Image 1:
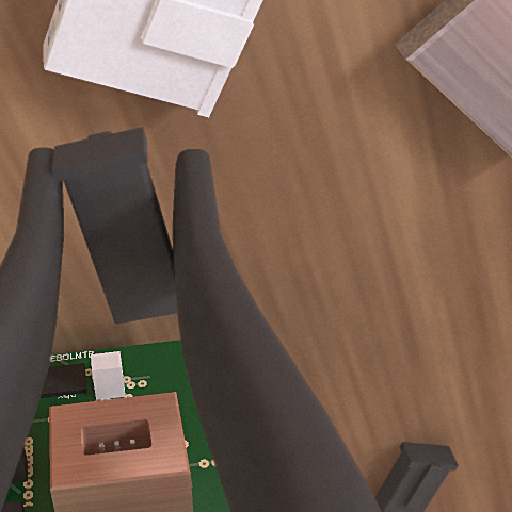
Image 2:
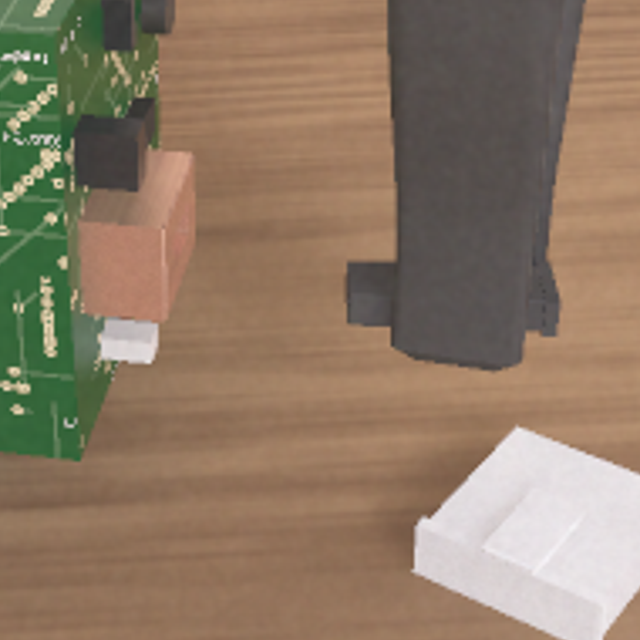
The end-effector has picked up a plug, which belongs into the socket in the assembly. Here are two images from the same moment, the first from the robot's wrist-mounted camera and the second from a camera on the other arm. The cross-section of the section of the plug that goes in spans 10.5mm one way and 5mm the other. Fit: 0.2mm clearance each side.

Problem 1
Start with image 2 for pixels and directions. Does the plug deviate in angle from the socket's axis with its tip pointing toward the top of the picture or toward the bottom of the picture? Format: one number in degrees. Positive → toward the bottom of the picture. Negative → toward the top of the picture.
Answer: 4
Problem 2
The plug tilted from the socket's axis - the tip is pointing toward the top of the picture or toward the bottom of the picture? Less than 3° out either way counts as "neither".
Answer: Down
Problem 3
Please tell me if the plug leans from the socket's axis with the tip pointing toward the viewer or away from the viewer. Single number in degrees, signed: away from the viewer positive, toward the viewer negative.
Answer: -9
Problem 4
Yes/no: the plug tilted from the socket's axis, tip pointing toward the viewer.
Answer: Yes
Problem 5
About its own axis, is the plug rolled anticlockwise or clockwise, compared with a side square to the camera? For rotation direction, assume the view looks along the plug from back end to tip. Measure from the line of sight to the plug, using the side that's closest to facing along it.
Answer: Anticlockwise
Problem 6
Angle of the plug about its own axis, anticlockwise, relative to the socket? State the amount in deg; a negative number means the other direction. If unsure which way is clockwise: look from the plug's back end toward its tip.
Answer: -5
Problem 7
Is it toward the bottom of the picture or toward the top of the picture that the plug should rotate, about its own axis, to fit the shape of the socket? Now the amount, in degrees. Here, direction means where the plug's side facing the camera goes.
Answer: Down, 5°
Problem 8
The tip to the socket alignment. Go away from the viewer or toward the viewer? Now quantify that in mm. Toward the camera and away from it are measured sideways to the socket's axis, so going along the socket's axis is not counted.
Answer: Away, 5 mm
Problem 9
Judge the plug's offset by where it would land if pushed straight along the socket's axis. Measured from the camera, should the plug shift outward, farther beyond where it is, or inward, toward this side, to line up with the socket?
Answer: Outward
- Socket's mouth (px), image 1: (116, 437)
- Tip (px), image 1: (150, 307)
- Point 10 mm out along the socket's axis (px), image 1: (110, 394)
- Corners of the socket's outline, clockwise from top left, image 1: (80, 426), (148, 419), (152, 447), (82, 455)
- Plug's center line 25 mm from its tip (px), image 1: (105, 169)
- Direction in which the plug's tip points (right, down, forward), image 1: [0.27, 0.83, 0.50]
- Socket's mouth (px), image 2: (180, 236)
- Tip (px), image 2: (347, 292)
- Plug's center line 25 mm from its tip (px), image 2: (528, 297)
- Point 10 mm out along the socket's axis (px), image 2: (248, 243)
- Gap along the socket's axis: 25 mm
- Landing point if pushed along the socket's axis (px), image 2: (170, 274)
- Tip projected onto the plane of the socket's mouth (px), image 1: (161, 422)
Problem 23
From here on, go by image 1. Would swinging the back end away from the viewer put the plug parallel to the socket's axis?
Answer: No
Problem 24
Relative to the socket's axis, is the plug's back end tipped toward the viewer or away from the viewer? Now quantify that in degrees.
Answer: Away, 2°
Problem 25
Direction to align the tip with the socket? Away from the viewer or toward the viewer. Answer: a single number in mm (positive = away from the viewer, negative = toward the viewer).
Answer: -2
